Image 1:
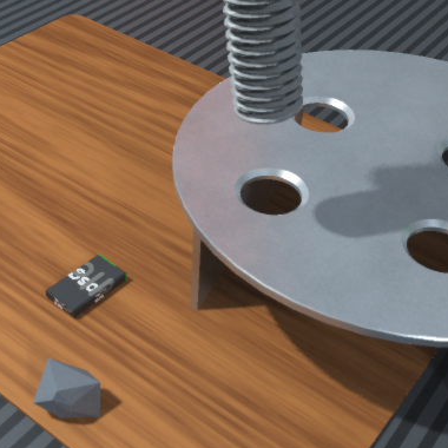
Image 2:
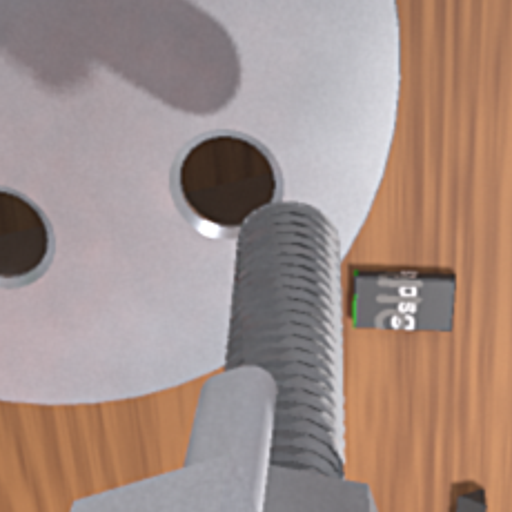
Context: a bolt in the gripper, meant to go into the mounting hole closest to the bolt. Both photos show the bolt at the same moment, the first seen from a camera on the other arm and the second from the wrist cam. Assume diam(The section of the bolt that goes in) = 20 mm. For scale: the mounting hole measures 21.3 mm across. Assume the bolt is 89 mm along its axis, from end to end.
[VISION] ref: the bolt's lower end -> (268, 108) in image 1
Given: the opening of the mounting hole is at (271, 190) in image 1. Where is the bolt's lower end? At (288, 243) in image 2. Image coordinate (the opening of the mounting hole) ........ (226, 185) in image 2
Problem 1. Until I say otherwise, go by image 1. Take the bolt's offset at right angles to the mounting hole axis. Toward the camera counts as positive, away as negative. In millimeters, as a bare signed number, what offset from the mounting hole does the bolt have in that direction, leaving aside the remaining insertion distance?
16.2
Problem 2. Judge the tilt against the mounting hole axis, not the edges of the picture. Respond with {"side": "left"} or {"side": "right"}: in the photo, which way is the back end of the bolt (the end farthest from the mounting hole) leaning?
{"side": "left"}
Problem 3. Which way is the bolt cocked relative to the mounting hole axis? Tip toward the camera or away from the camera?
Toward
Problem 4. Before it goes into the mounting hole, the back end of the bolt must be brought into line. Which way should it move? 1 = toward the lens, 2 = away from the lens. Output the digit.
1
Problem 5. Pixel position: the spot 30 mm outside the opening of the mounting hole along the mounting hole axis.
(282, 114)
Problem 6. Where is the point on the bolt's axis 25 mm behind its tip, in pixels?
(262, 20)
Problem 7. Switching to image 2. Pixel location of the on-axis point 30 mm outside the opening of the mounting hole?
(211, 240)
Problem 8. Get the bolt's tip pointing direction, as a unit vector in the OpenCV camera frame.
[-0.02, -0.68, 0.73]
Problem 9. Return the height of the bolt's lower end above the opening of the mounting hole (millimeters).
41.8 mm
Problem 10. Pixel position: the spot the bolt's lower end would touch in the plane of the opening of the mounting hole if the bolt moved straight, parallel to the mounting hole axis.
(299, 165)
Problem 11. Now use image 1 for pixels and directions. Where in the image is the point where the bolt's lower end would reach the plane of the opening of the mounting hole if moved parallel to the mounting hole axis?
(254, 220)
